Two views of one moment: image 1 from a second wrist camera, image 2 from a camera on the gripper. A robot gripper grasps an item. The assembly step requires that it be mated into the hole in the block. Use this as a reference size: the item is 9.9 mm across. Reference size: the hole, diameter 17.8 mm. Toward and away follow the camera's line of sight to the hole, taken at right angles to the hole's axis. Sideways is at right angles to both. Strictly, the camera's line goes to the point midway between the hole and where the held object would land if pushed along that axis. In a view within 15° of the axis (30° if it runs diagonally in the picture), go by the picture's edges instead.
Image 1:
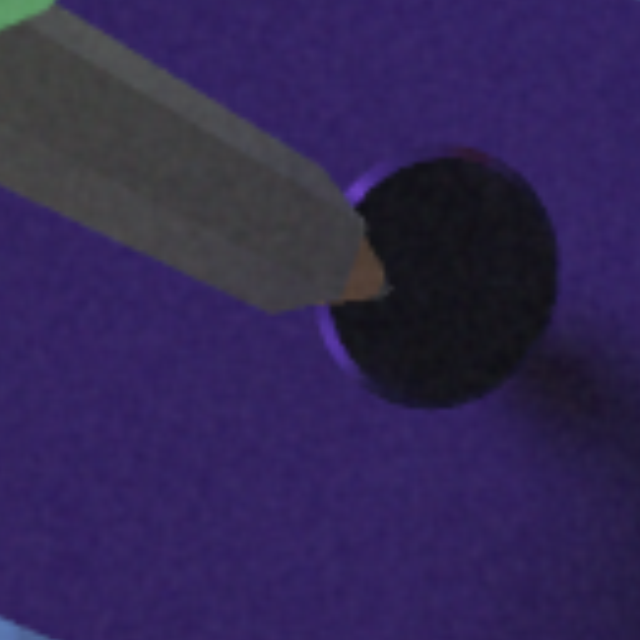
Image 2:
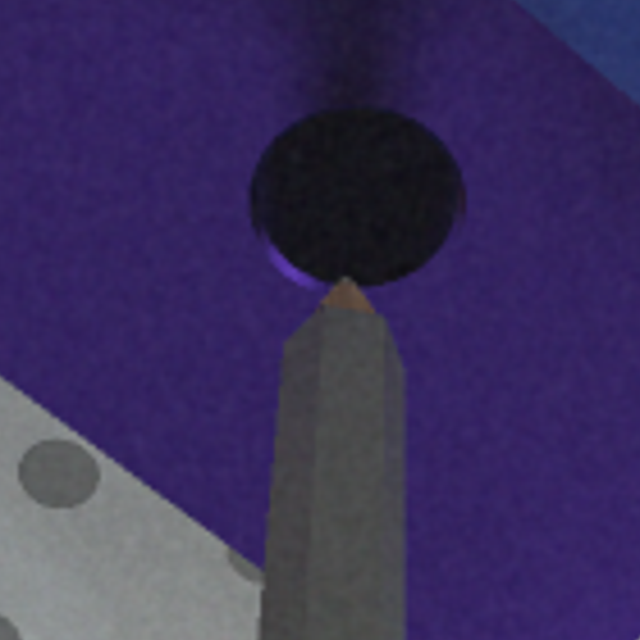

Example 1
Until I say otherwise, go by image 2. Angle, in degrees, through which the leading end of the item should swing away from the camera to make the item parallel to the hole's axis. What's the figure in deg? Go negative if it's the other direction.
-1
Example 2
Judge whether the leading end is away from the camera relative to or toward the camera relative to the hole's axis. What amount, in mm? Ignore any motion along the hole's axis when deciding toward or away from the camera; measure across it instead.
Away, 2.9 mm
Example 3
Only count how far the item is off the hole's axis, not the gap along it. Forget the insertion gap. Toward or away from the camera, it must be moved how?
Toward the camera
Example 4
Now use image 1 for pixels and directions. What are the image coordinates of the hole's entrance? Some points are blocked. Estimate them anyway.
[434, 277]
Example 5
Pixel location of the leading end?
[384, 288]
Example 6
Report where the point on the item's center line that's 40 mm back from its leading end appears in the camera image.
[83, 125]
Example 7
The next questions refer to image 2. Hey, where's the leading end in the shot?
[346, 280]
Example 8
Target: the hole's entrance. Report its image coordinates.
[357, 203]
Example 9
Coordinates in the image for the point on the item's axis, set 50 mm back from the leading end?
[333, 611]
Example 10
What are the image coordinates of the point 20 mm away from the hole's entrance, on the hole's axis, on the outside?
[354, 308]
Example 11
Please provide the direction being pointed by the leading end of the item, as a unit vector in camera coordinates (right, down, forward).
[0.02, -0.39, 0.92]
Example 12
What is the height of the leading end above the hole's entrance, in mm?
9.6 mm
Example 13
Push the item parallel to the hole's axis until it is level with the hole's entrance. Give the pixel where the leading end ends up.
[348, 231]
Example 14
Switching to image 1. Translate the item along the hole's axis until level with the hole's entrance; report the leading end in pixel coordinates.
[437, 317]
